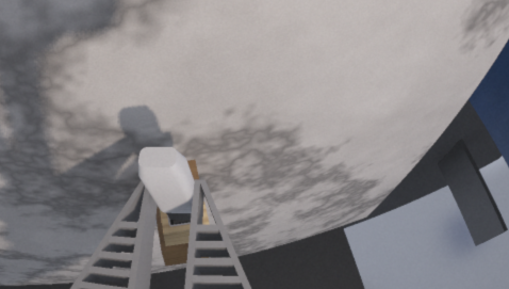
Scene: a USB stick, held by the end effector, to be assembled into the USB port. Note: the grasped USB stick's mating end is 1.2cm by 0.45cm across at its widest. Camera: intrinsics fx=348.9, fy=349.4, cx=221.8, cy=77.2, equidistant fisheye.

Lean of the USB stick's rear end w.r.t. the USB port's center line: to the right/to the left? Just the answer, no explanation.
Left
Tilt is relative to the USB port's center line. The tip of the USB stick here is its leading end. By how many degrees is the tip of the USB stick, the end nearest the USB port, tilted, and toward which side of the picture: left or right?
11° to the right
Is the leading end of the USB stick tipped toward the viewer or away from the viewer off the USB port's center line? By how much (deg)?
3 deg toward
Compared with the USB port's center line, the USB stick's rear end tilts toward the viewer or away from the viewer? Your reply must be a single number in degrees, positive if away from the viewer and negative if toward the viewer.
3
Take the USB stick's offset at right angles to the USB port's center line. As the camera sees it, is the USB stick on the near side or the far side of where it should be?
the near side
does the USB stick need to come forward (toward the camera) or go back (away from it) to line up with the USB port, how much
back, 2.9 mm
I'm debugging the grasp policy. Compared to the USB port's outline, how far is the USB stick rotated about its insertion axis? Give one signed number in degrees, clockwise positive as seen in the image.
14°
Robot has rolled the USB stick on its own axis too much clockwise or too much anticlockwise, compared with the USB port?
clockwise
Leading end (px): (186, 214)
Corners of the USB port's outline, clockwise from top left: (168, 214), (198, 209), (200, 220), (170, 225)
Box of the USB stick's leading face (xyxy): [169, 209, 202, 220]
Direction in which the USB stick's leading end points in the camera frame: [0.09, 0.68, 0.72]
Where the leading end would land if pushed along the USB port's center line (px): (185, 224)
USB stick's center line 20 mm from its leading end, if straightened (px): (186, 195)
